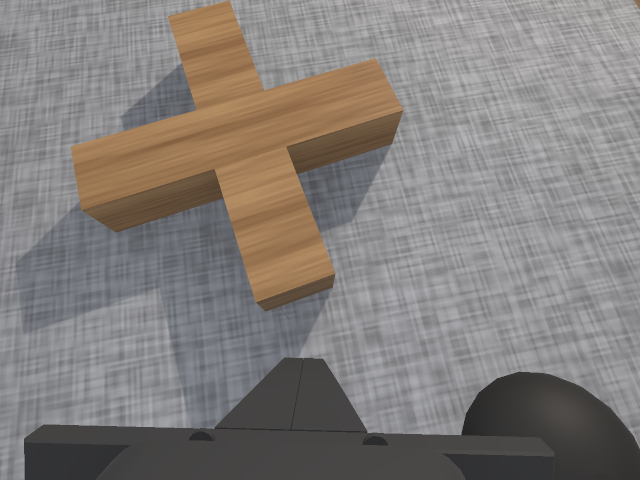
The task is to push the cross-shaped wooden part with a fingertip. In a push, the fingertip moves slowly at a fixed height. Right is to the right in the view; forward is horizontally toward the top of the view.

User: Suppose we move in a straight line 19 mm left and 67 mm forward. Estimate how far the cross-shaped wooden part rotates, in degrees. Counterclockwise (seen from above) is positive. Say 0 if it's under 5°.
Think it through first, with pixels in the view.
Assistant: The push goes from (303, 367) to (260, 200).
In the view, it goes mostly up.
The center of mass is at (246, 145). Projected to the push's height, it's at (247, 150).
The push's line passes through the center of mass.
Pushing up, through the center of mass, slides it with almost no turn.
Answer: 0
